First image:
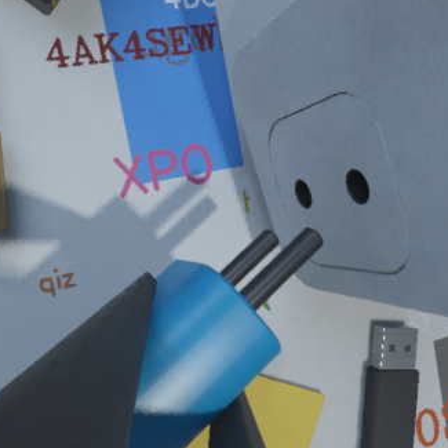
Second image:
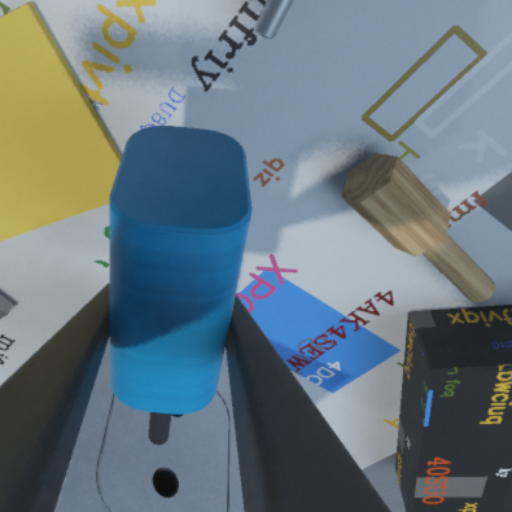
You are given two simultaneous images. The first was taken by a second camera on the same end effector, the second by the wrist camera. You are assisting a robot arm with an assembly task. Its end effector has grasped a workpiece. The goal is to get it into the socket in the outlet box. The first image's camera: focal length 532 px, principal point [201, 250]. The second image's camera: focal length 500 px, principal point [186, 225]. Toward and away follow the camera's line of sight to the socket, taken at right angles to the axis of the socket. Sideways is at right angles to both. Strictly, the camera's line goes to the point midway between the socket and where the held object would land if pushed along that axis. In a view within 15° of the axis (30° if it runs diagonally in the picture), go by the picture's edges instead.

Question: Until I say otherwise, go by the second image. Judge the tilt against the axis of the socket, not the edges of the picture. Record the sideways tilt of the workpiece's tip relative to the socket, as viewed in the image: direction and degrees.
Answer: Right, 20°
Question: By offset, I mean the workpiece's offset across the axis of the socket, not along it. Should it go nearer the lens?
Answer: Yes
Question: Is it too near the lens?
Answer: No
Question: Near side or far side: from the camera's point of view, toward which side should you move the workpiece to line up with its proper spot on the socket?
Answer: Near side
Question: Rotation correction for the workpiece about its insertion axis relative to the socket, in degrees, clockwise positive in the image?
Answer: +2
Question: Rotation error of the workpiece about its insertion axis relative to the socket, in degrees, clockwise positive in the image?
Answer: -2
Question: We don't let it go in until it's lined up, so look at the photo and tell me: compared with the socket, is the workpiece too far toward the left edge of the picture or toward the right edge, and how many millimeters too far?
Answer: Toward the left edge, 8 mm
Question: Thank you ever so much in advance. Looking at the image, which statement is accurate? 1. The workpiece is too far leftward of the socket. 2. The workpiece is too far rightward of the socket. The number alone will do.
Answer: 1
